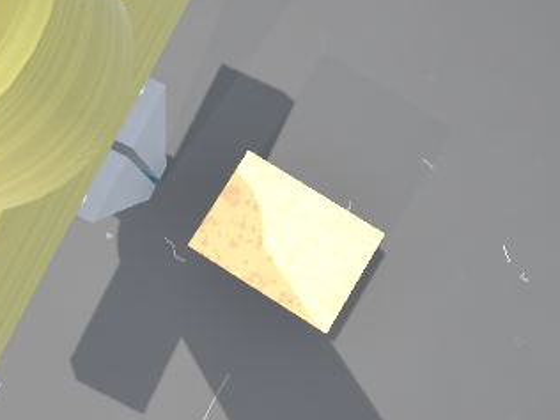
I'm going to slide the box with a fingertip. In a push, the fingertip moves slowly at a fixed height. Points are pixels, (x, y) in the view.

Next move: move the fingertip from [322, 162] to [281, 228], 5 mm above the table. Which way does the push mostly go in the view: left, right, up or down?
down

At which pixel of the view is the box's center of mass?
[286, 242]

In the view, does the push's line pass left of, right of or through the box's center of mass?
Left of it

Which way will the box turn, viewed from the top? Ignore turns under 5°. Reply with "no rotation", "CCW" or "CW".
CCW
